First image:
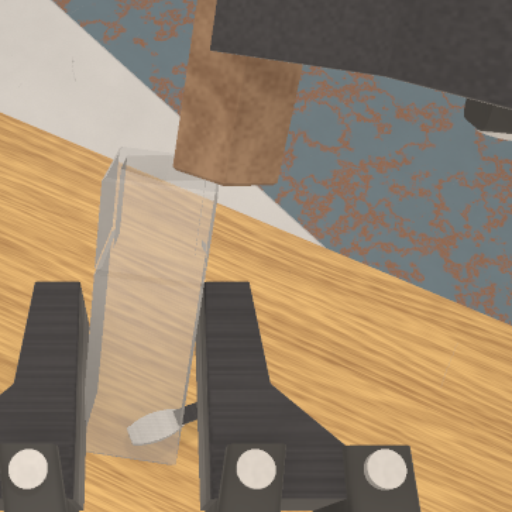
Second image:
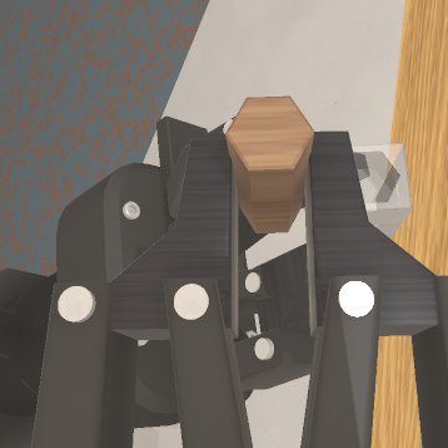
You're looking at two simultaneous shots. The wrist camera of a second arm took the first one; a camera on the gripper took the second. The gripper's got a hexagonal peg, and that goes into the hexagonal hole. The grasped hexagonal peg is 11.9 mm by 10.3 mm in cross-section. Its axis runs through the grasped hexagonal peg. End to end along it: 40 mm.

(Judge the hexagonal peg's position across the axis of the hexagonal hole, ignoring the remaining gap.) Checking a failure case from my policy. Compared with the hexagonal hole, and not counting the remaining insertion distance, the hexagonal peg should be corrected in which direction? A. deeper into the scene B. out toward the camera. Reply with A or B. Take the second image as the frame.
A
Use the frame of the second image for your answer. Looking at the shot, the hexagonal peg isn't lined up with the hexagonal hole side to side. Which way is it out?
Left
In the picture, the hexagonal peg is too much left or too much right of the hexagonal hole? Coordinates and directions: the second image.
Too much left
